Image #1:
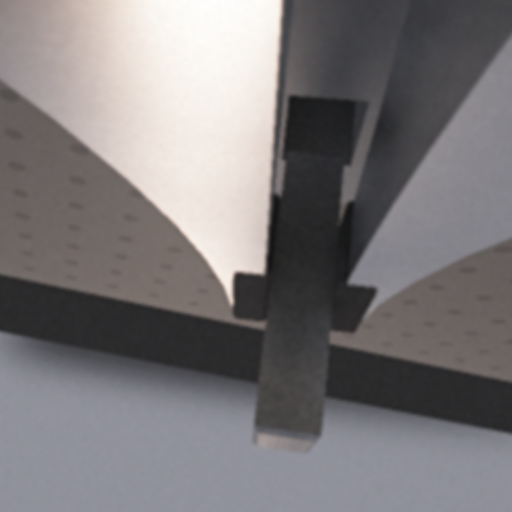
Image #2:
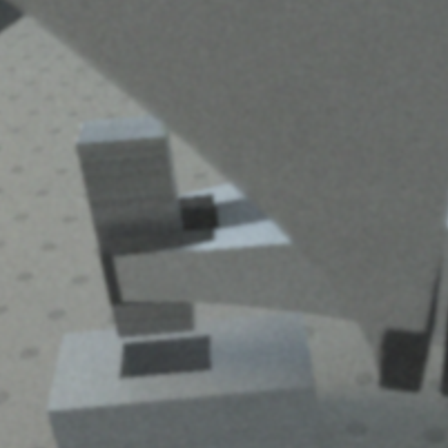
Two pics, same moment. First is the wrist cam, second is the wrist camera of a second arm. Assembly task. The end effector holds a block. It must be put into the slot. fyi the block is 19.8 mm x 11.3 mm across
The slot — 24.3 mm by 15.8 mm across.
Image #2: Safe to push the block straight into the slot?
Yes. It's lined up and straight, so push it straight in.
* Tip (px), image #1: (310, 175)
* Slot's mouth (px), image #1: (321, 133)
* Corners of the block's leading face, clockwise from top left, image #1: (291, 150), (339, 154), (328, 197), (285, 193)
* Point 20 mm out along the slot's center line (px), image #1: (313, 216)
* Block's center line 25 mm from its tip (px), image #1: (299, 285)
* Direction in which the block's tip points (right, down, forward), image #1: [0.16, -0.92, 0.35]
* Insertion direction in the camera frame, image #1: [0.16, -0.92, 0.35]
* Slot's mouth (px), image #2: (166, 356)
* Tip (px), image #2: (157, 324)
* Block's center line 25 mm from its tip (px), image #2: (142, 243)
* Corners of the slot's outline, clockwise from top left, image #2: (123, 342), (210, 334), (211, 370), (118, 379)
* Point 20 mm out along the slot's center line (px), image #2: (155, 295)
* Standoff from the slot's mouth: 10.0 mm
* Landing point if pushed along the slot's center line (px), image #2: (163, 353)
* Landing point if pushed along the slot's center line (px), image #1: (315, 135)
